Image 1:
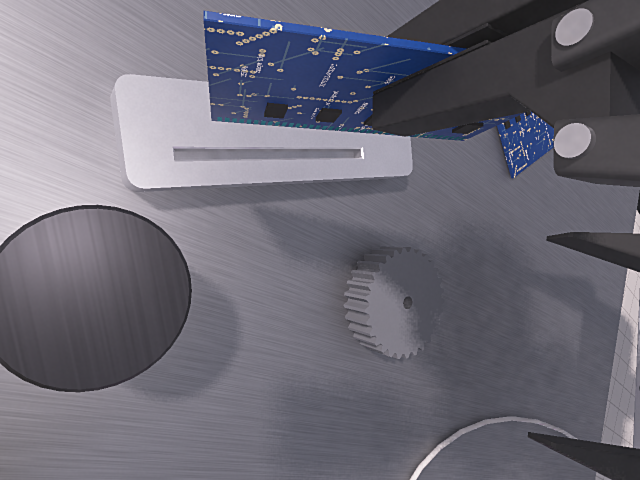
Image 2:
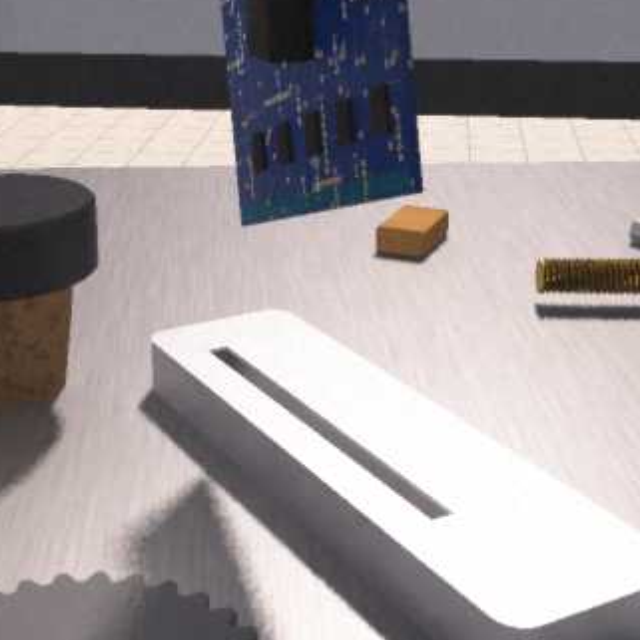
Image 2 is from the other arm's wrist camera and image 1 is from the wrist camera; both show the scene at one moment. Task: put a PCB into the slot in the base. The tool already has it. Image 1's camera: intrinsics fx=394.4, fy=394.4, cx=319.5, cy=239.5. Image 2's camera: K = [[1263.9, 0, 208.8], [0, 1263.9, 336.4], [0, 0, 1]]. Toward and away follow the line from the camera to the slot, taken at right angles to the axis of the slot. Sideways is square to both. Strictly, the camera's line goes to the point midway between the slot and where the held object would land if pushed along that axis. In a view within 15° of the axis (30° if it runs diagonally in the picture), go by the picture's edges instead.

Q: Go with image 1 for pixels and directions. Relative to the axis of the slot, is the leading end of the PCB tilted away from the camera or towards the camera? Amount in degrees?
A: Away, 17 degrees

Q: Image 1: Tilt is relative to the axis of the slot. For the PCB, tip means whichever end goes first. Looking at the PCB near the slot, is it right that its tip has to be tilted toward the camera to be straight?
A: Yes

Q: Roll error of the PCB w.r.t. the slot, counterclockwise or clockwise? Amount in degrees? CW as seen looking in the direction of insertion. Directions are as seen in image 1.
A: Clockwise, 8 degrees

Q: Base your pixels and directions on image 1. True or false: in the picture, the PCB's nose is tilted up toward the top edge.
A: False

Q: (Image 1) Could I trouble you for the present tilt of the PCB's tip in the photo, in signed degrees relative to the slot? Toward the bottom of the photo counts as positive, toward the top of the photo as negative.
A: +10°
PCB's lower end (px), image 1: (347, 129)
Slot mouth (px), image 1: (282, 153)
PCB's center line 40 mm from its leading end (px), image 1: (407, 71)
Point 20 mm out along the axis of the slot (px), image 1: (309, 143)
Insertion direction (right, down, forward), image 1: [-0.56, -0.01, 0.83]
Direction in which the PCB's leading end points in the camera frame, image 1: [-0.24, 0.03, 0.97]
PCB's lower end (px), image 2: (317, 212)
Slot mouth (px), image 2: (314, 420)
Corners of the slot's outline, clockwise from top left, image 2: (210, 350), (225, 347), (450, 512), (432, 518)
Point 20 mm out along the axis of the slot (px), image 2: (316, 325)
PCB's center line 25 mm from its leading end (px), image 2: (305, 75)
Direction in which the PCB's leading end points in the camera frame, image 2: [0.09, 0.99, 0.05]
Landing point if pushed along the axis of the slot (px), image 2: (313, 420)
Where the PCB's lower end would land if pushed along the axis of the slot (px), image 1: (281, 153)
